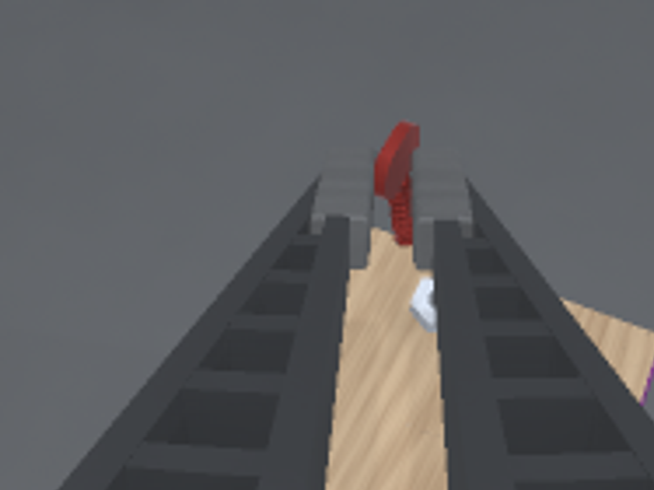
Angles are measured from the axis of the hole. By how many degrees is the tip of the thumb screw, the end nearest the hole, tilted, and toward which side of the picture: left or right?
5° to the right
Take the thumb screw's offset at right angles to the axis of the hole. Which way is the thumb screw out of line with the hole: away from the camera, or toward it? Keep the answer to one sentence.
It is out of line away from the camera.
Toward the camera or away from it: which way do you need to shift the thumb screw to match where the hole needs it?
Toward
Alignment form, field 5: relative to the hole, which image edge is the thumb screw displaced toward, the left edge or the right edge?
Left edge
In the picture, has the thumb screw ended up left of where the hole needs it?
Yes
